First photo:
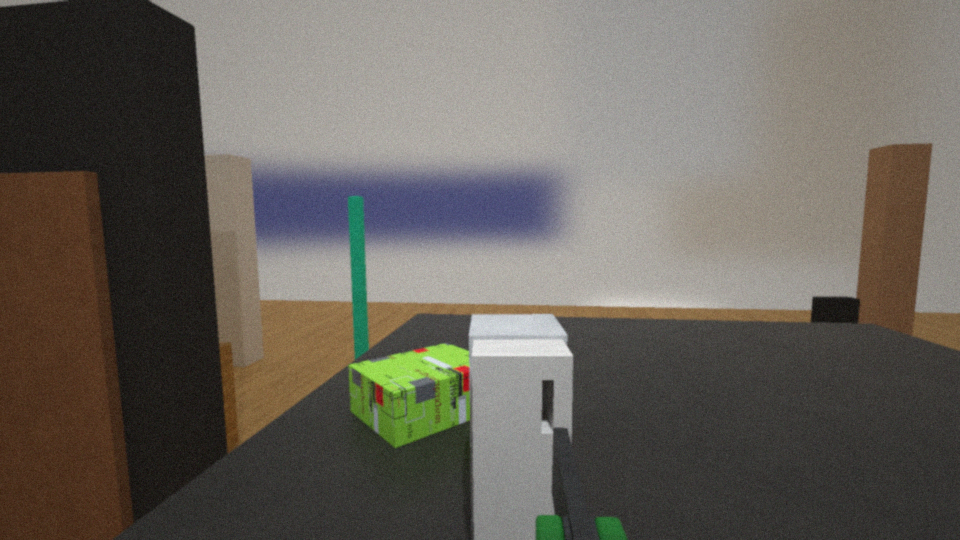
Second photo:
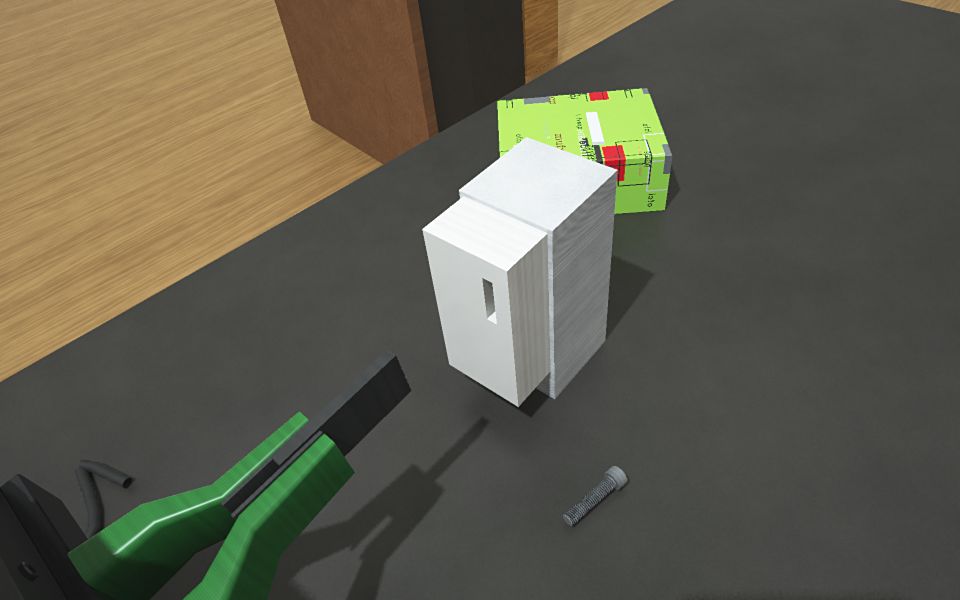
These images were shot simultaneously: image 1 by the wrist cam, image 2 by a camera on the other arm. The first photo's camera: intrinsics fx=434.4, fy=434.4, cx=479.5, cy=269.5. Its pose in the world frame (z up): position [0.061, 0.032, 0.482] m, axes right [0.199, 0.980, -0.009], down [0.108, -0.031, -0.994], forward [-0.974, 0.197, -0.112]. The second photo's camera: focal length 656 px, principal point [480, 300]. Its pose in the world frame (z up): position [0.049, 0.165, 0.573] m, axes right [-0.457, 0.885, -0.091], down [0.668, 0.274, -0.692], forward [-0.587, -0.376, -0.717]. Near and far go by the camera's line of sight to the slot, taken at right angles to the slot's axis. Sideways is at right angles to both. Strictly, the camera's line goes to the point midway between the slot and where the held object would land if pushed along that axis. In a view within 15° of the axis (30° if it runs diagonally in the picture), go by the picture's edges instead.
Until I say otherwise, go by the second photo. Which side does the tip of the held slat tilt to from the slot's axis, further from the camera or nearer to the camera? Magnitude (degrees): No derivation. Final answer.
Nearer, 6°
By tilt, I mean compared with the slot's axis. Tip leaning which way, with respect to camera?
Toward the camera.
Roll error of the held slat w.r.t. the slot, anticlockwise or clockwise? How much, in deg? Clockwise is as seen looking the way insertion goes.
0°
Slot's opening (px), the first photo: [547, 406]
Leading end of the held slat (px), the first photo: [559, 460]
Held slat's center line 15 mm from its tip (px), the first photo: [566, 500]
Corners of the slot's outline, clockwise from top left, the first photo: [541, 379], [553, 379], [553, 433], [541, 433]
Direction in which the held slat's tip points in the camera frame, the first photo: [0.06, -0.21, 0.98]
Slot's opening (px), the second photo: [489, 301]
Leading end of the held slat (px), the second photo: [400, 370]
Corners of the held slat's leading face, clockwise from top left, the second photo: [387, 348], [396, 354], [411, 390], [403, 384]
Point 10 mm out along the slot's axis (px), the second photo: [470, 319]
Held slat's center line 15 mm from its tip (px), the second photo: [364, 404]
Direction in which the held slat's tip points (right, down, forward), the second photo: [0.66, -0.64, 0.40]
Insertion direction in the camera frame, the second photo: [0.64, -0.59, 0.49]
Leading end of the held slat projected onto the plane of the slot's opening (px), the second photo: [483, 293]
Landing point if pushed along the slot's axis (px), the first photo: [540, 399]
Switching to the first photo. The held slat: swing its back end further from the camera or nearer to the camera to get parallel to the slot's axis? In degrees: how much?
Nearer, 4°
